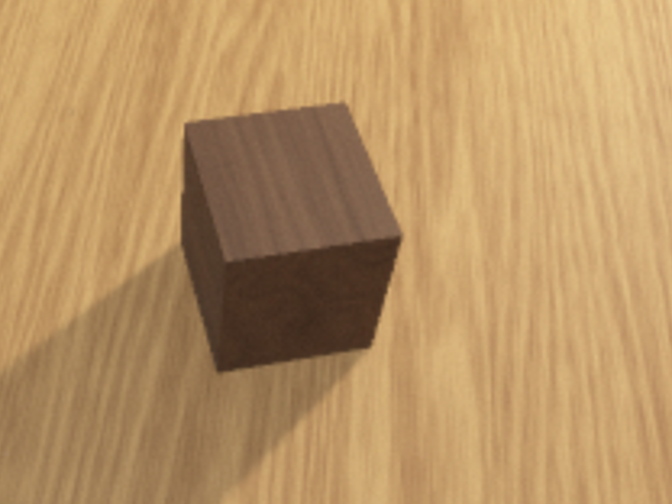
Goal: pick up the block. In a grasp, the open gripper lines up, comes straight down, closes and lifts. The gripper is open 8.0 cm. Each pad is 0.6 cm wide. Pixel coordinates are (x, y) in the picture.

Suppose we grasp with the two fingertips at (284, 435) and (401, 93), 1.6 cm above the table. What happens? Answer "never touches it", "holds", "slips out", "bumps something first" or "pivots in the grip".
slips out
